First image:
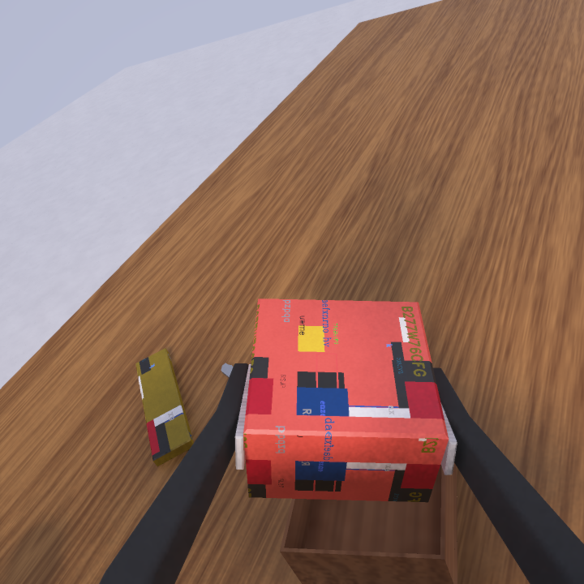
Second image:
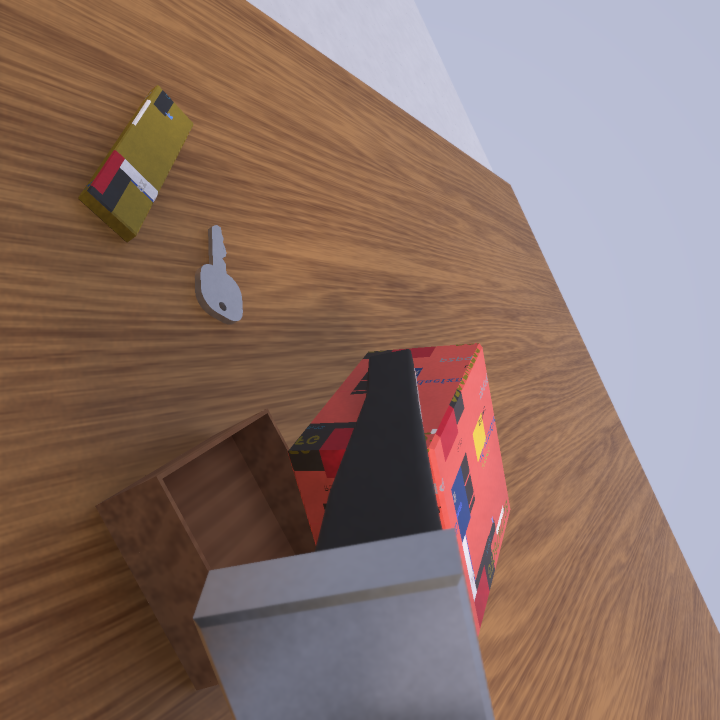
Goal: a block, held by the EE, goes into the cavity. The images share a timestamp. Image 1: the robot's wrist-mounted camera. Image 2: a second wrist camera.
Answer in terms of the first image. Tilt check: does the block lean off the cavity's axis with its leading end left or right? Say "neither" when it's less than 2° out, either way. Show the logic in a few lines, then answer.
Leading end at (335, 426)
30 mm back along its center line: (340, 367)
If it were straight, that would be at (306, 365)
The difference has a component of 29.9 px right
At about 3.26 px/mm, that's 29.9 / 3.26 = 9.2 mm
Its back end leans asin(9.2 / 30) = 18° that way, so its leading end points left
Answer: Left
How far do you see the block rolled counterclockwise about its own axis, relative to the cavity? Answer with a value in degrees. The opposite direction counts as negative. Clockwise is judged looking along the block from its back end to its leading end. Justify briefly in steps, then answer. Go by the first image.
Across its leading end, its midline runs from (258, 424) to (412, 428)
Matched to the cavity, that would run from (260, 413) to (413, 441)
So it's rolled about 11° counterclockwise
Answer: 11
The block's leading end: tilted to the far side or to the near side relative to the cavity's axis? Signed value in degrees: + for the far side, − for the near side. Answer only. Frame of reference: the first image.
10
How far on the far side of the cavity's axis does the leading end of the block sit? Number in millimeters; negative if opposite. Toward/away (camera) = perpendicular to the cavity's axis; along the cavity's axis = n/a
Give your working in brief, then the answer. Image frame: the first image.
The first image: leading end at (335, 426), cavity at (367, 479)
The second image: leading end at (354, 484), cavity at (265, 524)
Let g be the gap along the axis, d the offset away from the first image's camera, and s the offset to the right in the first image
s ≈ -2.5 mm
In the first image it looks 19.5 mm out along the axis: 0.59 g + 0.8 d + 0.01 s = 19.5
In the second image it looks -1.0 mm across the axis (down is positive): -0.67 d + 0.75 s = -1.0
Solving: g = 34.9 mm, d = -1.3 mm
Answer: -1.3
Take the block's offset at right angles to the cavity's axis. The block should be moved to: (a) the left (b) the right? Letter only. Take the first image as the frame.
b
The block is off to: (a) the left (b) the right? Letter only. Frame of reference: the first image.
a
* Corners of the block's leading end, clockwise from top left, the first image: (263, 367), (402, 370), (424, 501), (252, 496)
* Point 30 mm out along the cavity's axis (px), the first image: (344, 429)
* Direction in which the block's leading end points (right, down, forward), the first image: [-0.01, 0.76, 0.65]
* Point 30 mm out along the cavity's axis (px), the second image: (346, 491)
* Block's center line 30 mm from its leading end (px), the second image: (463, 484)
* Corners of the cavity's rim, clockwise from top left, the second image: (162, 478), (267, 413), (345, 559), (263, 664)
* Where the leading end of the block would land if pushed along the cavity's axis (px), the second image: (259, 522)
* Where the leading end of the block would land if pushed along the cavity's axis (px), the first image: (362, 484)
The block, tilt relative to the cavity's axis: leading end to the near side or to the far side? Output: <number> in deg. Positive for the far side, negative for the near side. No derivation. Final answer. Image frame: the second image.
-5
